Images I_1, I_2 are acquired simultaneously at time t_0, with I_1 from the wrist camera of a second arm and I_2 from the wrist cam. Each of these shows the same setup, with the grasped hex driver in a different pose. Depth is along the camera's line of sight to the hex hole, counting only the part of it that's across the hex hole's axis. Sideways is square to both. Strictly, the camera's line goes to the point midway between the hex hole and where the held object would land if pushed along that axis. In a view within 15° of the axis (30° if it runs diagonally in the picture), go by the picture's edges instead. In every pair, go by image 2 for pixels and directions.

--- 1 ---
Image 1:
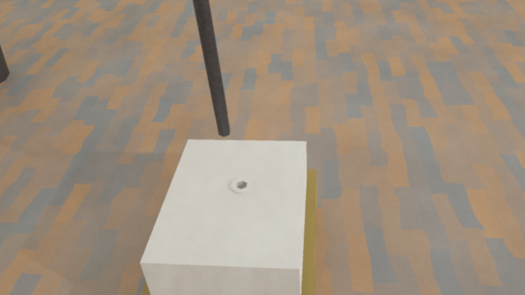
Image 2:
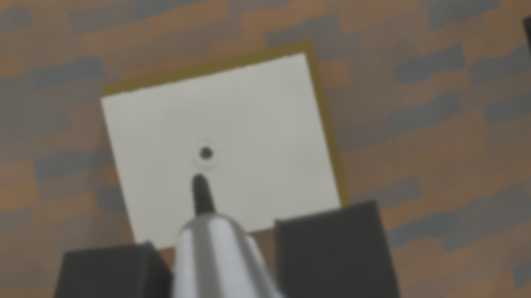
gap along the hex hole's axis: 26.1 mm

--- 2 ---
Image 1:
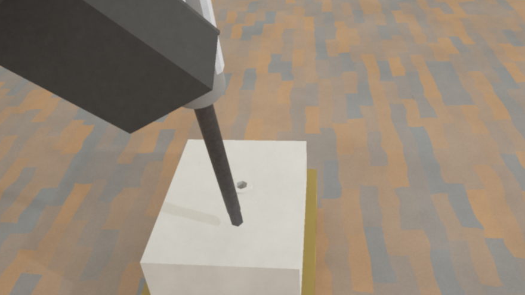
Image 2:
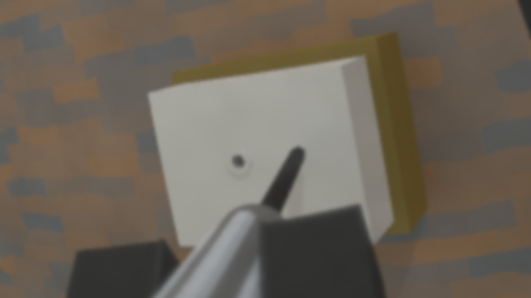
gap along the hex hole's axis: 4.2 mm

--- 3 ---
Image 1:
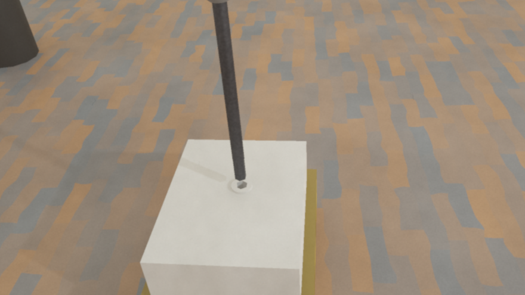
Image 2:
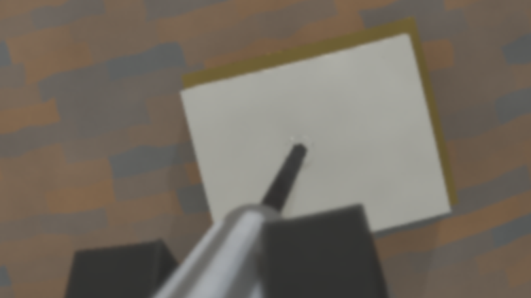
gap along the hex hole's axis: 3.9 mm

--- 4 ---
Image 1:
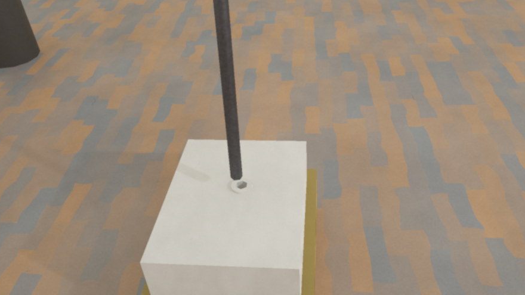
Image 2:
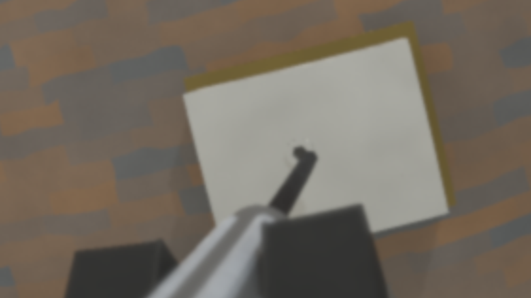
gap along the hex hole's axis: 7.3 mm
